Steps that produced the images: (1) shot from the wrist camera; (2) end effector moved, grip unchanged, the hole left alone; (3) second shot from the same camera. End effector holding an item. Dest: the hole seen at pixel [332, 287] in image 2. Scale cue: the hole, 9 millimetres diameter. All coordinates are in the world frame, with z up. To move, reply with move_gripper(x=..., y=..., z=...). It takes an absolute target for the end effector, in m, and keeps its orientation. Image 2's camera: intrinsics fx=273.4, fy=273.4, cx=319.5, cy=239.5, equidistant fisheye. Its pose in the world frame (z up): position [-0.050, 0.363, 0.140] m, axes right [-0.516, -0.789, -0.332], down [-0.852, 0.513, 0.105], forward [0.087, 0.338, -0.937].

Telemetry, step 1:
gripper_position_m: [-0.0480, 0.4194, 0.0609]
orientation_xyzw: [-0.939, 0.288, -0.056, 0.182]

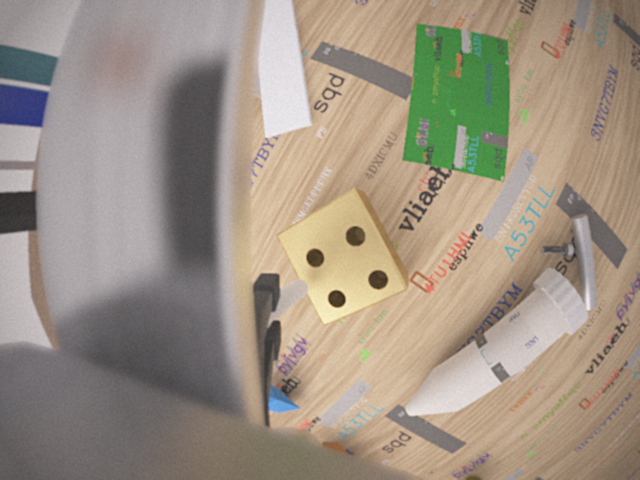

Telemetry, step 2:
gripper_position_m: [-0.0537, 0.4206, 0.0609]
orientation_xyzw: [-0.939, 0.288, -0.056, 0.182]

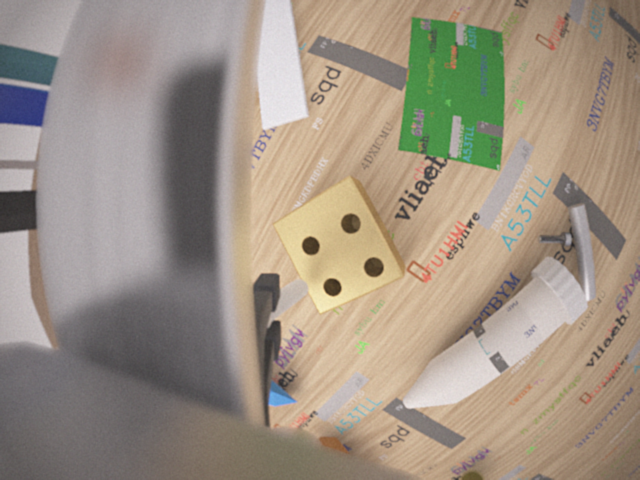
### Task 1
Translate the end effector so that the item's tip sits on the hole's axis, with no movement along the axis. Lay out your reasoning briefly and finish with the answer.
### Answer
Now at [-0.0537, 0.4206, 0.0609]
Move by [-0.0074, -0.0102, 0.0000]
x: -0.0537 - 0.0074 = -0.0611
y: 0.4206 - 0.0102 = 0.4104
z: 0.0609 + 0.0000 = 0.0609
Answer: move_gripper(x=-0.0611, y=0.4104, z=0.0609)

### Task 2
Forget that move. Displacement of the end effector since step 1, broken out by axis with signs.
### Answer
[-0.0057, 0.0012, 0.0000]
